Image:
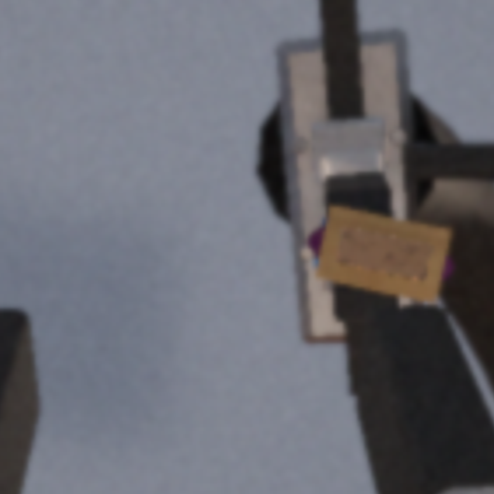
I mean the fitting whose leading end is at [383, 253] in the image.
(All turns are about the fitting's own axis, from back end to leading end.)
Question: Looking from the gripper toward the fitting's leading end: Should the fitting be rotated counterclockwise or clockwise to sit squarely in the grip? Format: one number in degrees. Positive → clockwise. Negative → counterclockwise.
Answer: +16
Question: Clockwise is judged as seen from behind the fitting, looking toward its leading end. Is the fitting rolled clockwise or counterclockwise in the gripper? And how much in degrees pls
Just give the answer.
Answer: Counterclockwise, 16°
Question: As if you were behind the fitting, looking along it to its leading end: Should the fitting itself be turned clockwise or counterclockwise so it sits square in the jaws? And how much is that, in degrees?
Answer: Clockwise, 16°
